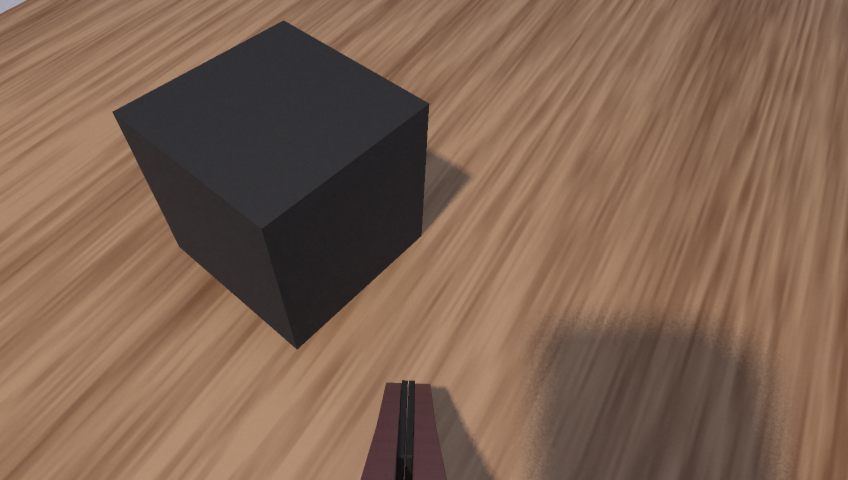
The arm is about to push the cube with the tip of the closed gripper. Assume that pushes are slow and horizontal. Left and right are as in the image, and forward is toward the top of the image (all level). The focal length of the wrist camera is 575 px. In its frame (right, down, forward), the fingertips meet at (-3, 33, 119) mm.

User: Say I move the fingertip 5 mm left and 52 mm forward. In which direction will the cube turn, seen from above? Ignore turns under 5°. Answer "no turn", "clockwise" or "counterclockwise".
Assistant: counterclockwise

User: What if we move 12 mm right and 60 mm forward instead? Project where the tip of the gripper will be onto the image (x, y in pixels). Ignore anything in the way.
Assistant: (455, 188)

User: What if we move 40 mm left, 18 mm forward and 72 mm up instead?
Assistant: (98, 34)

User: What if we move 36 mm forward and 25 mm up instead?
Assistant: (412, 189)
